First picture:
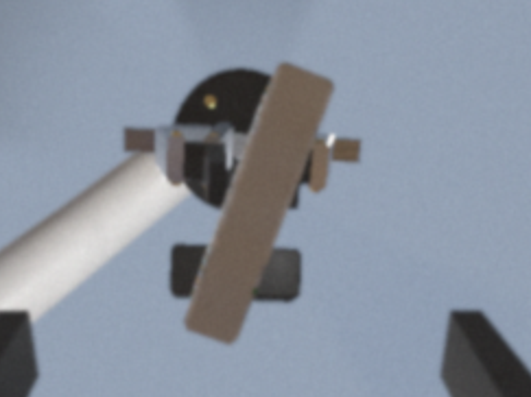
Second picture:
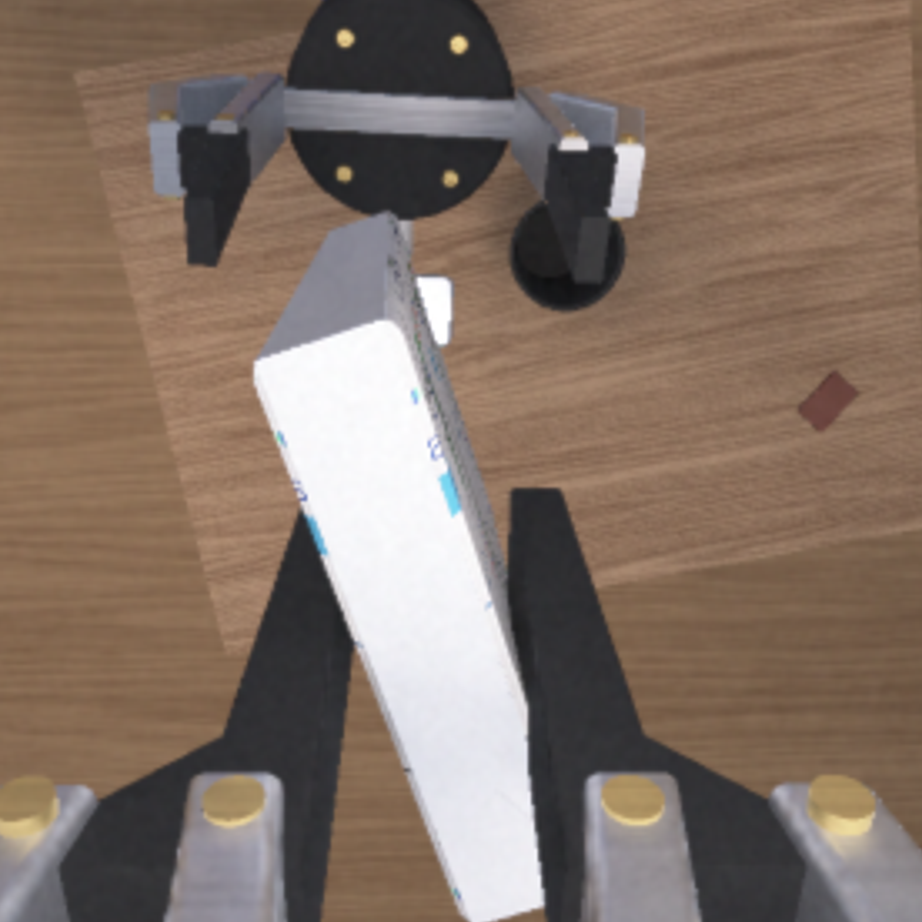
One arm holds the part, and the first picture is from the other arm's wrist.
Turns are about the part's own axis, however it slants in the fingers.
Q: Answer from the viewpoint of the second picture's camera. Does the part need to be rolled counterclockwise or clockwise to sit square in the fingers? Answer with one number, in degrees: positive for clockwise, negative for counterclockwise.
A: +18
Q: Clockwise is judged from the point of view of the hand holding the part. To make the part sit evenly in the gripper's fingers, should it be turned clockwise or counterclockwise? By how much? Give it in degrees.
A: 18° clockwise
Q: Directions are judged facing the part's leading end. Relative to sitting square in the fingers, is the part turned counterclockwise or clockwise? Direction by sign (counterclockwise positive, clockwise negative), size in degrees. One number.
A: -18
